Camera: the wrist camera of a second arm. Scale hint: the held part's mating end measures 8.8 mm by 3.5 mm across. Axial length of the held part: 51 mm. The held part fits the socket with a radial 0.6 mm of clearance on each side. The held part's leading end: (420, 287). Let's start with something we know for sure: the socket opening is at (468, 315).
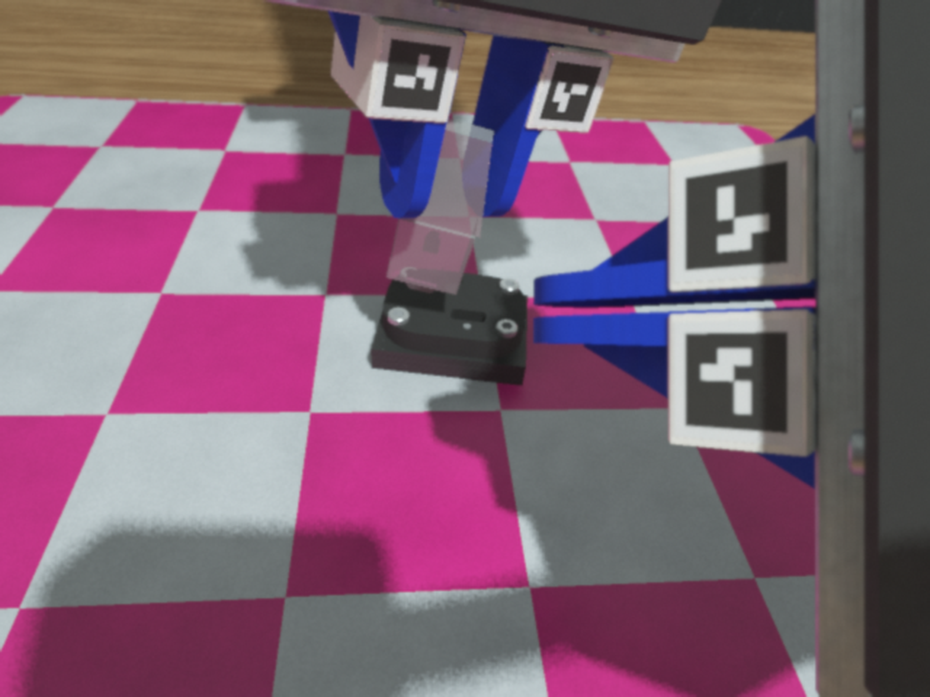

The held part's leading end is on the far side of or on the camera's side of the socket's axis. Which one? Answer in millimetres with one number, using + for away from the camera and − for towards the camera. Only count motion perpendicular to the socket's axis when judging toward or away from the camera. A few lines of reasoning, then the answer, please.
Tip at (420, 287), socket at (468, 315)
Gap along the axis ≈ 8.9 mm
Pushed straight in, it lands at (419, 312)
Its miss has a component of 0.0 px away from the camera
Scale that way ≈ 2.18 px/mm
Offset = 0.0 / 2.18 = 0.0 mm
Answer: 0.0
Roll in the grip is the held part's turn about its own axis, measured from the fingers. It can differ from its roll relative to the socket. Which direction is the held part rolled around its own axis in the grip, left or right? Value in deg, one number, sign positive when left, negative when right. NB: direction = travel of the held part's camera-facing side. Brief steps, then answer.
Across its tip, its midline runs from (408, 284) to (432, 290)
Square in the fingers, that would run from (408, 288) to (431, 285)
So it's rolled about 29° left
Answer: 29
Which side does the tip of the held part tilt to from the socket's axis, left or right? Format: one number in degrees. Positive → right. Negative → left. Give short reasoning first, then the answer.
Tip at (420, 287)
50 mm back along its center line: (462, 133)
If it were straight, that would be at (426, 108)
The difference has a component of 38.4 px right
At about 4.52 px/mm, that's 38.4 / 4.52 = 8.5 mm
Its top leans asin(8.5 / 50) = 10° that way, so its tip points left
Answer: -10
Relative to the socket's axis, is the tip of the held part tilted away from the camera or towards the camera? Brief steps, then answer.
If it were straight, the held part would be seen about 53° from end-on
It's seen about 44° from end-on
Its top leans 53 - 44 = 9° towards the camera, so its tip points away from the camera
Answer: Away
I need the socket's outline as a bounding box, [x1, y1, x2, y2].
[450, 308, 486, 322]
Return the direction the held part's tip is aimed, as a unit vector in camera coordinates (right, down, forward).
[-0.24, 0.60, 0.77]
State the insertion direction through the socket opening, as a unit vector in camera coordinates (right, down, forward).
[-0.07, 0.74, 0.67]
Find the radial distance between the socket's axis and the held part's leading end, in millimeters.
14.1
